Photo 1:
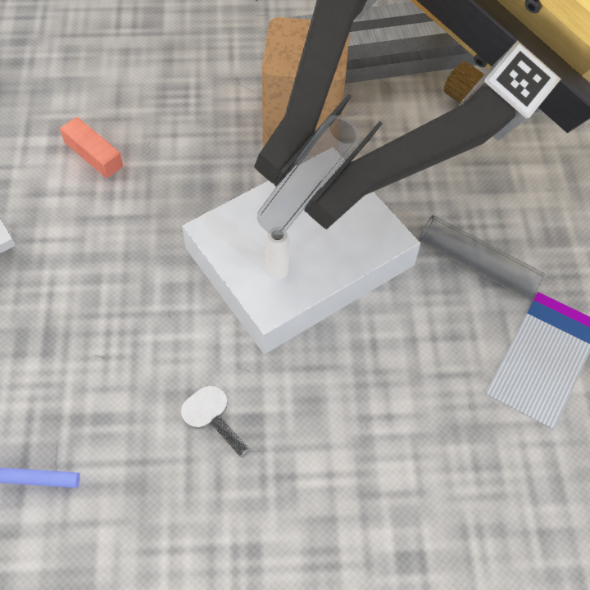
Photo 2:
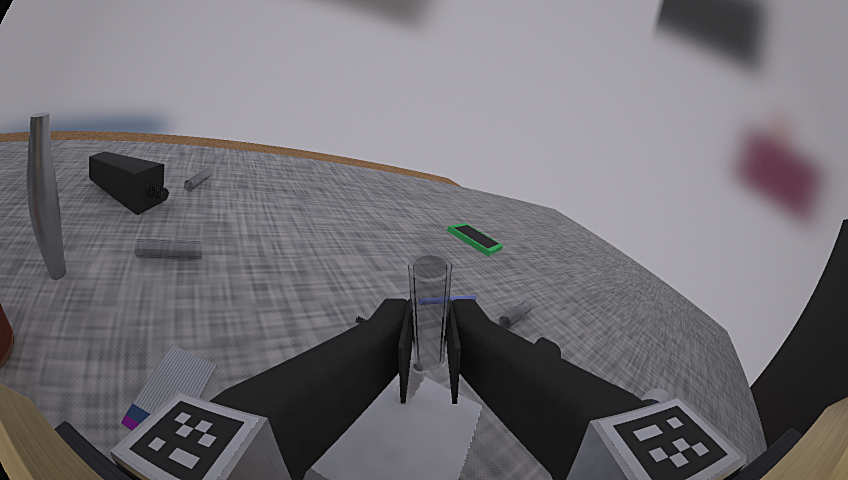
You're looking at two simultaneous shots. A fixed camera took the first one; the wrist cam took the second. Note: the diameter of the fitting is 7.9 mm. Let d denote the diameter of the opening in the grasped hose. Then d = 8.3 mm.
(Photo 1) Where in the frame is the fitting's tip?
(277, 234)
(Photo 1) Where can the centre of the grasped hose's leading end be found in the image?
(272, 220)
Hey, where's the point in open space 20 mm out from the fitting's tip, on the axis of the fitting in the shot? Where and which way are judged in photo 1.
(278, 195)
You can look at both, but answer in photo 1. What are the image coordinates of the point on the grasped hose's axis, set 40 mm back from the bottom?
(336, 139)
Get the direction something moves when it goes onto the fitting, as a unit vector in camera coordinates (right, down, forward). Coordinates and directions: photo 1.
[-0.02, 0.51, 0.86]
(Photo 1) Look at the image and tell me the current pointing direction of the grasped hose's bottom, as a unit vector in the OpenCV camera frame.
[-0.45, 0.47, 0.76]
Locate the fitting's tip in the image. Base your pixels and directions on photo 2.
(418, 367)
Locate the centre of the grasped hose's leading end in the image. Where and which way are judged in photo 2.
(429, 357)
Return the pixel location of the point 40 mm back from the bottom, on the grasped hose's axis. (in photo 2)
(430, 277)
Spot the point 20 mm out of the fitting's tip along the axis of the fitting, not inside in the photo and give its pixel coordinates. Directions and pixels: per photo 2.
(439, 328)
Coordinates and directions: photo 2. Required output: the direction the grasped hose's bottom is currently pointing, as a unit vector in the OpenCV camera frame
[-0.01, 0.78, 0.62]
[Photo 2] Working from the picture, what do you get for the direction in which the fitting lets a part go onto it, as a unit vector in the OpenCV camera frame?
[-0.36, 0.86, 0.37]
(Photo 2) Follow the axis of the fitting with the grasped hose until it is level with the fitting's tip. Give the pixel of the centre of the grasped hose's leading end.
(423, 368)
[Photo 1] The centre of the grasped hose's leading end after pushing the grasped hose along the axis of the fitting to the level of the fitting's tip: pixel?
(272, 232)
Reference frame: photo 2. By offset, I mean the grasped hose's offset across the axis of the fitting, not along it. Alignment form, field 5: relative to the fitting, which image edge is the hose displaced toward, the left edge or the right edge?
Right edge
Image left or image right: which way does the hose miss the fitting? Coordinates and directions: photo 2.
Image right
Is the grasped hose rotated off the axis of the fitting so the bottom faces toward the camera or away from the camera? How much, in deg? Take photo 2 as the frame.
away, 21 degrees
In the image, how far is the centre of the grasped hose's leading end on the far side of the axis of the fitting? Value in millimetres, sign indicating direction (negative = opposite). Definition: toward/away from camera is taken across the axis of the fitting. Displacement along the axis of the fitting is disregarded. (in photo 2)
0.6
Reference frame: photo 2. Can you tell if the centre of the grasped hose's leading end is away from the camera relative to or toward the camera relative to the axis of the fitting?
away
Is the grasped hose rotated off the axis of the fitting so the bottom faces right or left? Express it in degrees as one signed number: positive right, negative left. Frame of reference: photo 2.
14
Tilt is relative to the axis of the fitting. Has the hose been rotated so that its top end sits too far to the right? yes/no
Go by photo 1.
yes
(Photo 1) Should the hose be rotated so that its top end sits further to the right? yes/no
no
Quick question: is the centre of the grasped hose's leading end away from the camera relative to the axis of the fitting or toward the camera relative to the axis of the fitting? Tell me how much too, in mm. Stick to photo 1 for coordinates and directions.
away, 1.0 mm
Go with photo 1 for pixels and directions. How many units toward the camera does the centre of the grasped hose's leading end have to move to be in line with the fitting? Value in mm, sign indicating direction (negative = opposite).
1.0
